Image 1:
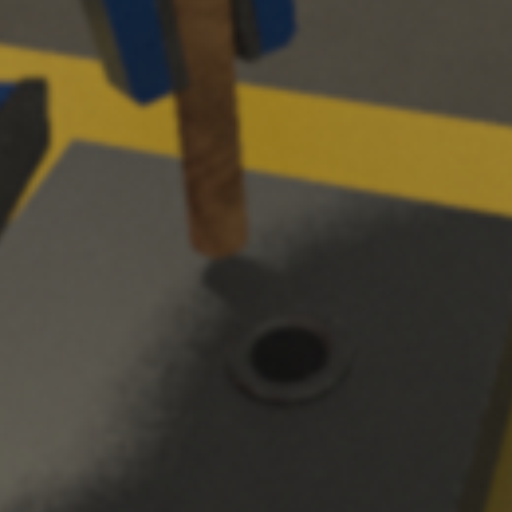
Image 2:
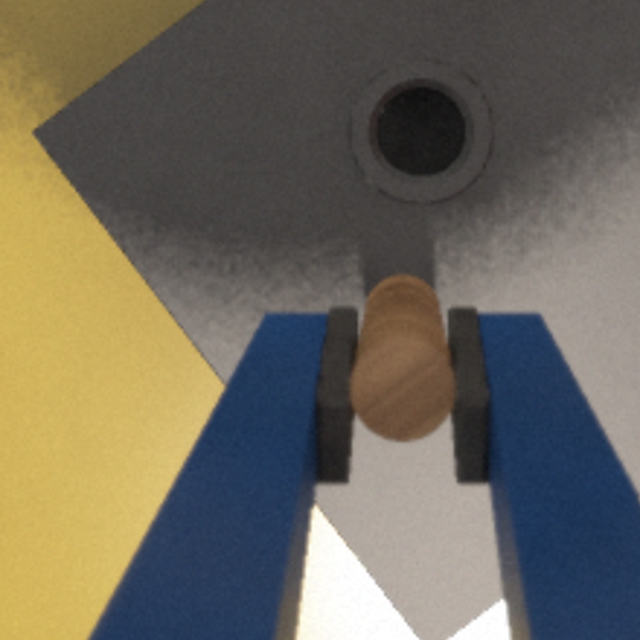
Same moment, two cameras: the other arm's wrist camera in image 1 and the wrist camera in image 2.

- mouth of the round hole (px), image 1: [287, 348]
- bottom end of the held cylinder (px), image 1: [219, 237]
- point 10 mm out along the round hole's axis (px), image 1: [283, 289]
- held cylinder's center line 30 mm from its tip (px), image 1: [201, 50]
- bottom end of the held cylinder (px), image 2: [402, 311]
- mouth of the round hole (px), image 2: [421, 132]
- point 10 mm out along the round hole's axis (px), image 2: [422, 132]
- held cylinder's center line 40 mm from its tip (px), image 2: [402, 376]
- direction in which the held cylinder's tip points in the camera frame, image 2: [0.00, -0.04, 1.00]
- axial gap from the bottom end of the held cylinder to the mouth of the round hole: 3.9 mm
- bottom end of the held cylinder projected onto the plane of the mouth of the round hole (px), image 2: [402, 307]
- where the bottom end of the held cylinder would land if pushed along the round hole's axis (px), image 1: [221, 259]
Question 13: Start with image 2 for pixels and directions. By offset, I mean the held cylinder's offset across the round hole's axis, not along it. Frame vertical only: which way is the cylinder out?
Toward the bottom
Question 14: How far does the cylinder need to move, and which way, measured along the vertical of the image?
18.8 mm toward the top
